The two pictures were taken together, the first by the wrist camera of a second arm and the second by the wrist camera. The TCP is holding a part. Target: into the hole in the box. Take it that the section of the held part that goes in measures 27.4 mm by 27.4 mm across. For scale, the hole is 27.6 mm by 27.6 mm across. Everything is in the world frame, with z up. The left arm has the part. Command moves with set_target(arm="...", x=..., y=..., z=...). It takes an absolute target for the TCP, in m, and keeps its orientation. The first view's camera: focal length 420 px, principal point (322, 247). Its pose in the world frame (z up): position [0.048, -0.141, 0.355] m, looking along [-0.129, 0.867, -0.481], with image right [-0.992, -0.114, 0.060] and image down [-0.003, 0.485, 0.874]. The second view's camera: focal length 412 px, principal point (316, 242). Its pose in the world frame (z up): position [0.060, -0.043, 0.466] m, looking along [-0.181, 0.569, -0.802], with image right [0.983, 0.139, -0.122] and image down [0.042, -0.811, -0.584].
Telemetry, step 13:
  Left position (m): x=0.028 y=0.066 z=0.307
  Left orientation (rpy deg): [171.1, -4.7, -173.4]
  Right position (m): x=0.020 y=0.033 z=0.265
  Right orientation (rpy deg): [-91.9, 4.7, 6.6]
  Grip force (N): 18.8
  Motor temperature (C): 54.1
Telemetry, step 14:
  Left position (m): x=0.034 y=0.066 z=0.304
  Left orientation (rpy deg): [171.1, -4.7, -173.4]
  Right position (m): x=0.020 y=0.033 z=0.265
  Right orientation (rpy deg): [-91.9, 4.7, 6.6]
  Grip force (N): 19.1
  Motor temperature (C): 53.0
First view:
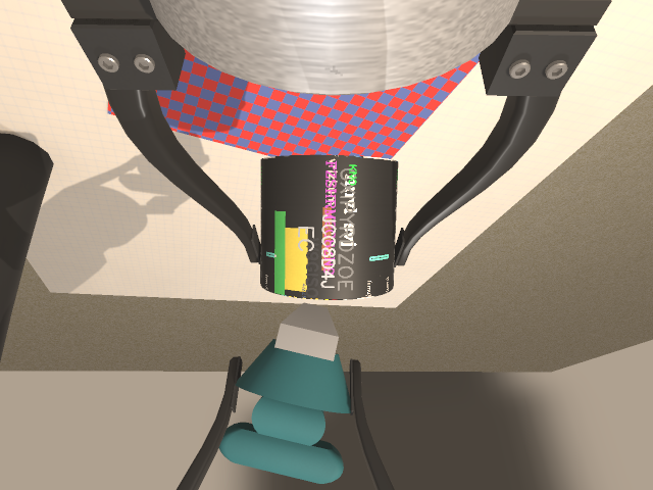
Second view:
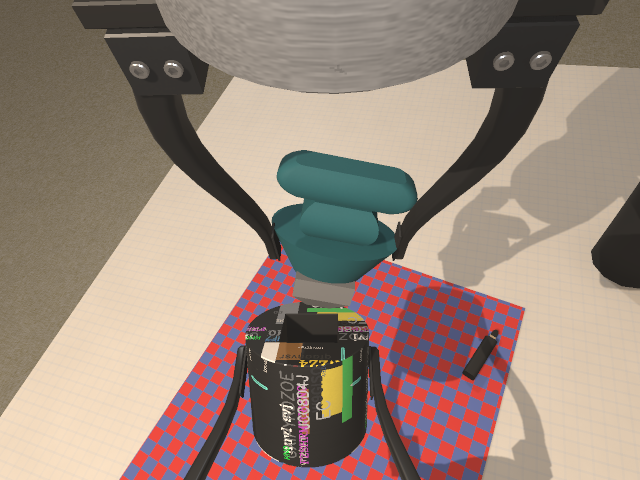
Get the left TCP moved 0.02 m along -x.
set_target(arm="left", x=0.014, y=0.066, z=0.304)
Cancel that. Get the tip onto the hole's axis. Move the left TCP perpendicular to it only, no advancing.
set_target(arm="left", x=0.031, y=0.060, z=0.308)
